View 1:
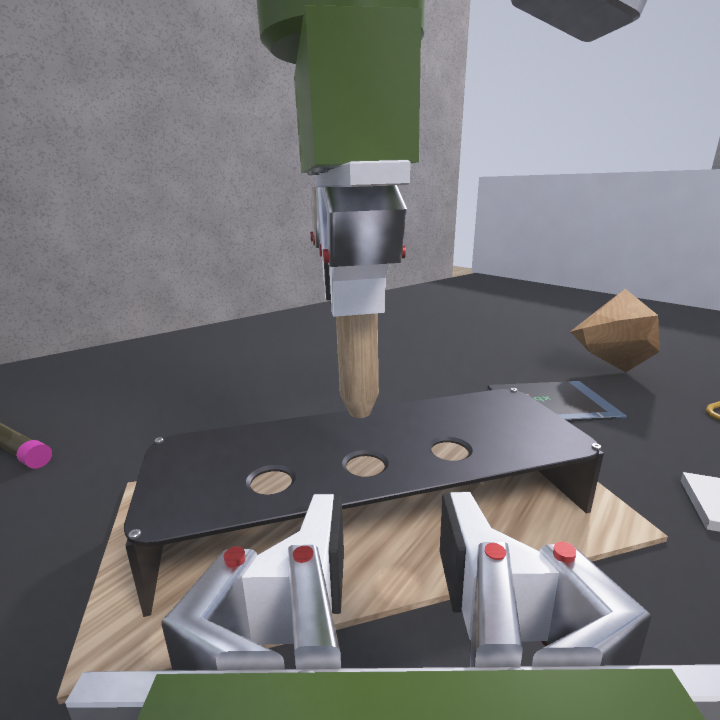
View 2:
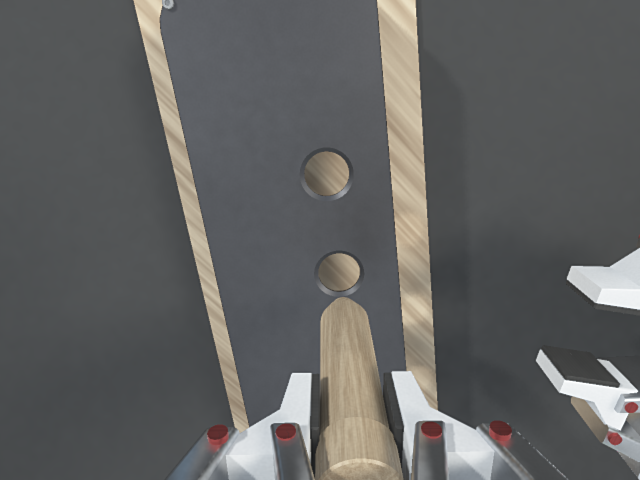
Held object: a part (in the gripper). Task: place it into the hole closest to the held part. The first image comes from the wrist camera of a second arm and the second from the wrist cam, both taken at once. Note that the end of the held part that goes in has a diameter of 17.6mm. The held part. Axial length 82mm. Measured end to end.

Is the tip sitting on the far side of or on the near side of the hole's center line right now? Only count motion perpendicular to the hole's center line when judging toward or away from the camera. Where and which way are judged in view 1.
Near side
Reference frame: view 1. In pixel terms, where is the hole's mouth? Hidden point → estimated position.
(365, 462)
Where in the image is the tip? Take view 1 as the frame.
(360, 413)
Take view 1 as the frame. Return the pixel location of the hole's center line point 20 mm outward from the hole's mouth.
(365, 426)
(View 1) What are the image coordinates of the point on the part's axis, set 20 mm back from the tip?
(358, 373)
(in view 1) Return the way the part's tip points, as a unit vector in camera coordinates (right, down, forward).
[0.03, 0.93, 0.37]
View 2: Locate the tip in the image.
(343, 307)
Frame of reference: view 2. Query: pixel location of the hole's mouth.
(339, 274)
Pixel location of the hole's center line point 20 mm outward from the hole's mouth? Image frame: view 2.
(340, 293)
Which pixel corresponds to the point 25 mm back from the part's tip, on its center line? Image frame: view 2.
(346, 344)
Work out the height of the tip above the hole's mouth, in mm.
27.7
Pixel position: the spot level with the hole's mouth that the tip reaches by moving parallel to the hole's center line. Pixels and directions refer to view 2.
(341, 279)
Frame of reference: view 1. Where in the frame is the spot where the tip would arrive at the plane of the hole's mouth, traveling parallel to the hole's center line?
(360, 464)
